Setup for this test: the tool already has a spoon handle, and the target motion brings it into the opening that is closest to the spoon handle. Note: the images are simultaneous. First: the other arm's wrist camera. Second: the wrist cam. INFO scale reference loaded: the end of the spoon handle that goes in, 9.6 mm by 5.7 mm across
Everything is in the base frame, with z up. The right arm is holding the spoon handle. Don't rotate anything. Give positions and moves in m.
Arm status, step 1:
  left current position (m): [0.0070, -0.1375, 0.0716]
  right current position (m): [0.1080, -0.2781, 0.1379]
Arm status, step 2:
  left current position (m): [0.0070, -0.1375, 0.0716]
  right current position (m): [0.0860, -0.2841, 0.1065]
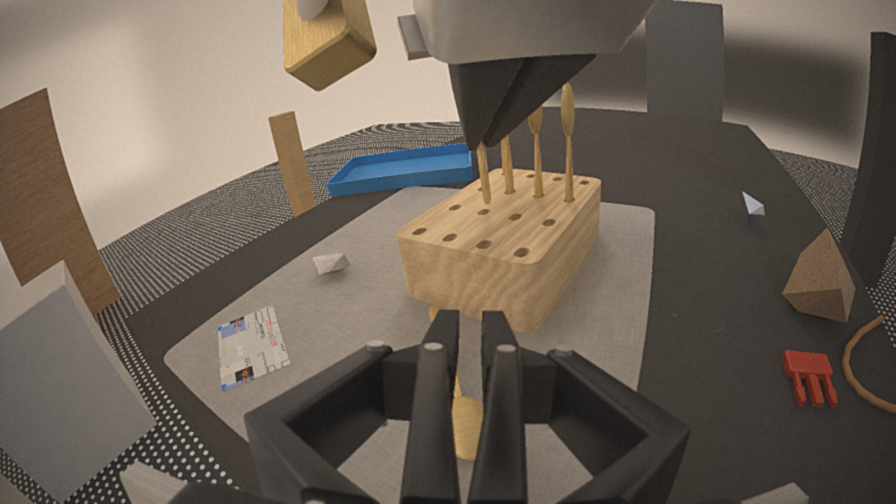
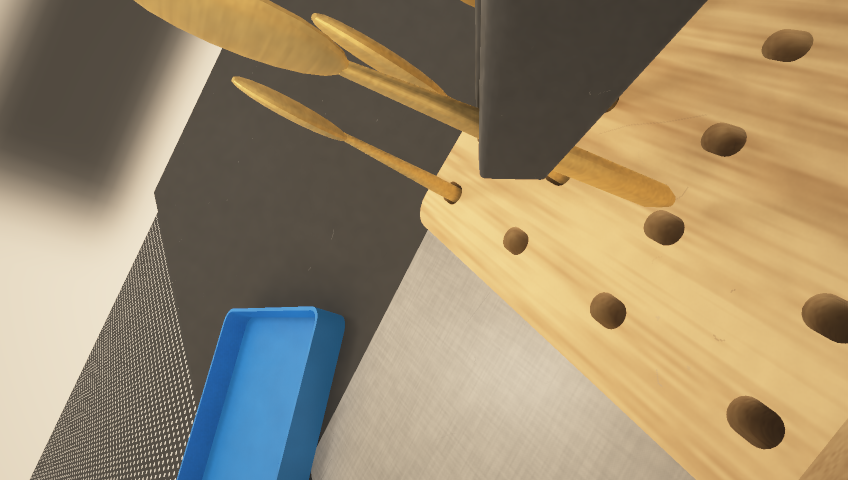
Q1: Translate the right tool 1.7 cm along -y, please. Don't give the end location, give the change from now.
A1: [0.0000, -0.0170, 0.0000]

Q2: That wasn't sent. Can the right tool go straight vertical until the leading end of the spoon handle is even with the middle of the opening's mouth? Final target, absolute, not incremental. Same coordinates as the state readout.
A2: [0.0860, -0.2841, 0.0980]
